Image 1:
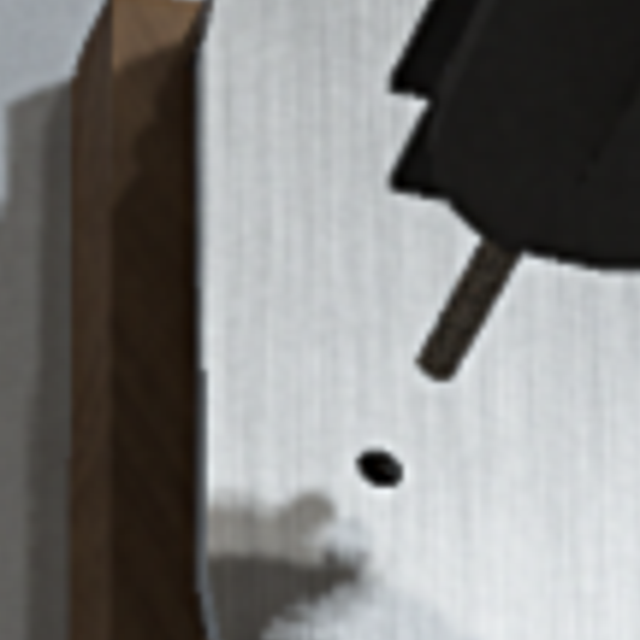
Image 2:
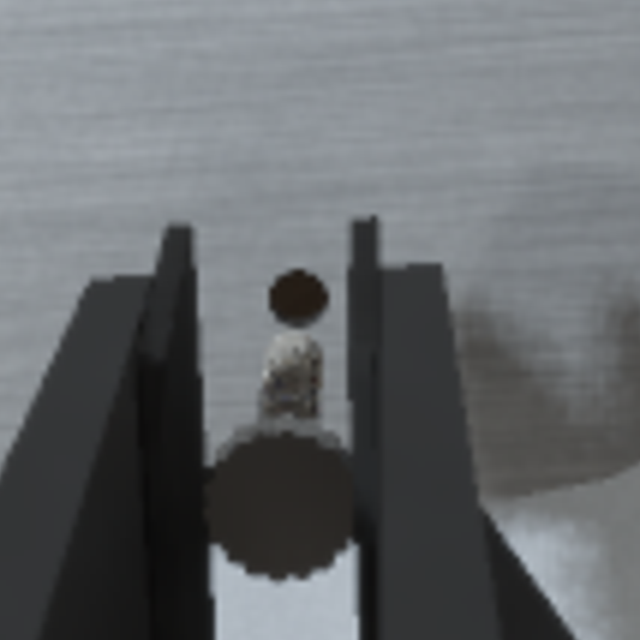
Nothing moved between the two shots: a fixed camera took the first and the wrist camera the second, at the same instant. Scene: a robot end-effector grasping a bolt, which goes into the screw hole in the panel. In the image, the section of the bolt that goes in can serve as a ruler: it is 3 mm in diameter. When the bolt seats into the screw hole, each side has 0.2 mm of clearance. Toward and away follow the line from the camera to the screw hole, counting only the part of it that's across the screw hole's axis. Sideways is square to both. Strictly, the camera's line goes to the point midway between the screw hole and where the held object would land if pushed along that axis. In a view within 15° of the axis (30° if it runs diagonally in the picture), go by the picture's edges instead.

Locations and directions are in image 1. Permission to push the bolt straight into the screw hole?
Yes. It's lined up and straight, so slide it straight in.

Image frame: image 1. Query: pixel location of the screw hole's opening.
(380, 468)

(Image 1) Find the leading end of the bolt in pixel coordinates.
(436, 366)

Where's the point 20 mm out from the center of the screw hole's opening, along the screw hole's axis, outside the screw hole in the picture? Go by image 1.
(474, 295)

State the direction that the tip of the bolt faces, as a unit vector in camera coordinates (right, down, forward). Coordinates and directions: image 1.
[-0.19, 0.65, 0.73]

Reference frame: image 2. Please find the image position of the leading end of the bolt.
(294, 356)

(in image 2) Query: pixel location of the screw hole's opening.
(298, 299)

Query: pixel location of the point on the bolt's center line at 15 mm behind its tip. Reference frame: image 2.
(287, 438)

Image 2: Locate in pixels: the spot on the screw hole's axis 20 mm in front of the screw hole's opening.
(290, 398)

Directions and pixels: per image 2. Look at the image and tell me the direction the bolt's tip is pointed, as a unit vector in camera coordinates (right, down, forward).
[0.05, -0.29, 0.95]

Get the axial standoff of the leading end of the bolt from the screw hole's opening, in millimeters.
12.0

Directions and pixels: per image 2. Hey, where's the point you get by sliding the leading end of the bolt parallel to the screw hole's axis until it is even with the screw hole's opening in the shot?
(298, 299)

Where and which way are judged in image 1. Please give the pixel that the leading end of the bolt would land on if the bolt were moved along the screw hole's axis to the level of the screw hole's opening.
(380, 468)
